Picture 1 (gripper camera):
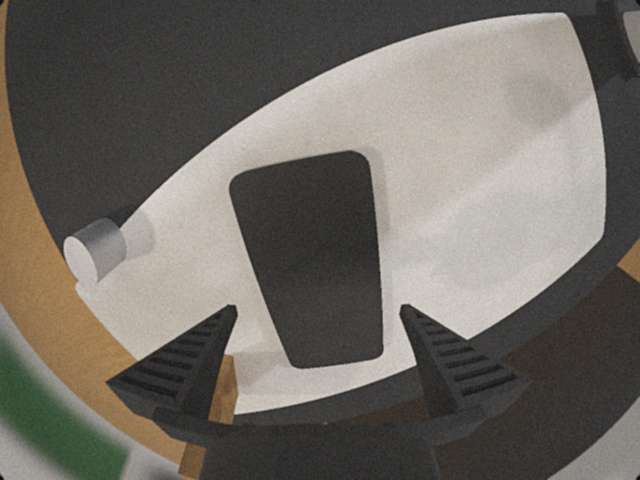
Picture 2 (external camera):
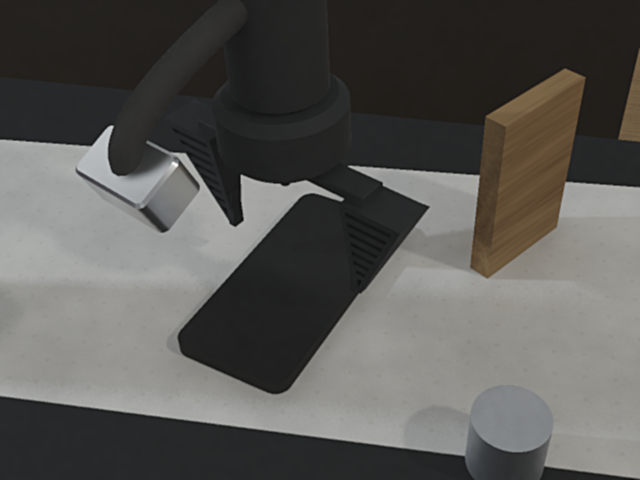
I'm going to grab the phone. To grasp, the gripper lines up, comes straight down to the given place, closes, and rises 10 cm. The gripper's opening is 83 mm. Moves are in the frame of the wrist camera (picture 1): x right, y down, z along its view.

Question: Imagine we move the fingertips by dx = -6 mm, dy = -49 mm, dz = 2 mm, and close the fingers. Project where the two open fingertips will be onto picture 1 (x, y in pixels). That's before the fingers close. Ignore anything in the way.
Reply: [225, 215] and [388, 214]

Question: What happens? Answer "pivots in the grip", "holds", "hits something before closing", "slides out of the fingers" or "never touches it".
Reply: holds
